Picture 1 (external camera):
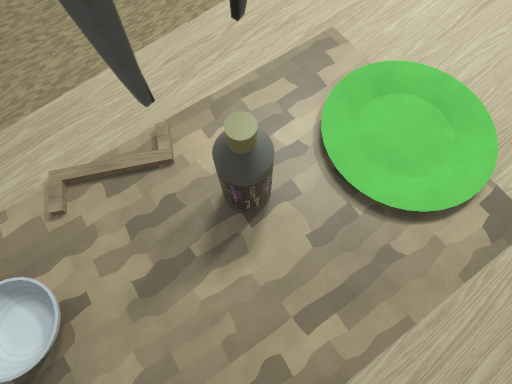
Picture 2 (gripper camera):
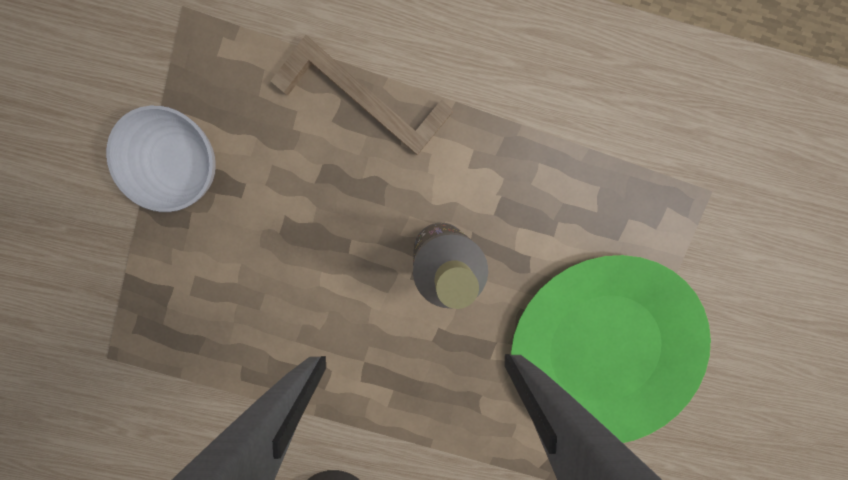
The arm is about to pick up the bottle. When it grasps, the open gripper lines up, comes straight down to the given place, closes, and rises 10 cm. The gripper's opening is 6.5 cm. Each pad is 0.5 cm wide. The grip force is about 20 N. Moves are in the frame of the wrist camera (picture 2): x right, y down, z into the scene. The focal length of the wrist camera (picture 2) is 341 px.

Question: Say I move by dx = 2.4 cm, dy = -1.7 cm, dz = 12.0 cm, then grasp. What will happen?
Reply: It's held firmly, and lifts cleanly.

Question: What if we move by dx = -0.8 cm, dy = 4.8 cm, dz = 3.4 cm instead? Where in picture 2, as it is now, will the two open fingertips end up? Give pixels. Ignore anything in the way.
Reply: (329, 439) and (469, 437)

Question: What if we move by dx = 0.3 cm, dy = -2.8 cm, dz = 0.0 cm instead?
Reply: (334, 284) and (512, 284)
